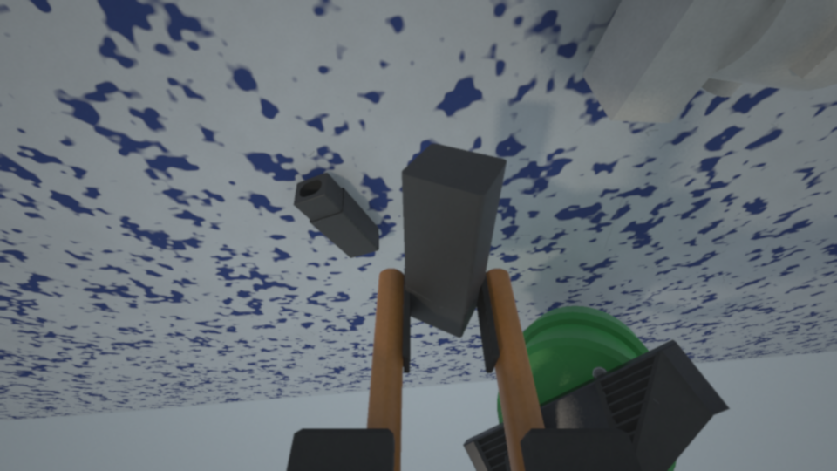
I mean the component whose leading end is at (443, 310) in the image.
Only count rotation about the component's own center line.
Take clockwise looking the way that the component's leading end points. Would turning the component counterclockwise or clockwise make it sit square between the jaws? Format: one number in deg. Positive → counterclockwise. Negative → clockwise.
28

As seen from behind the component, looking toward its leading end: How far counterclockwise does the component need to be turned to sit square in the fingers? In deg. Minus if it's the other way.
28

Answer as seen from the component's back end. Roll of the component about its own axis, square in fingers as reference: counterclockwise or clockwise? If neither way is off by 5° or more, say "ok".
Clockwise

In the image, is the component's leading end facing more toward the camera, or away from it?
Away
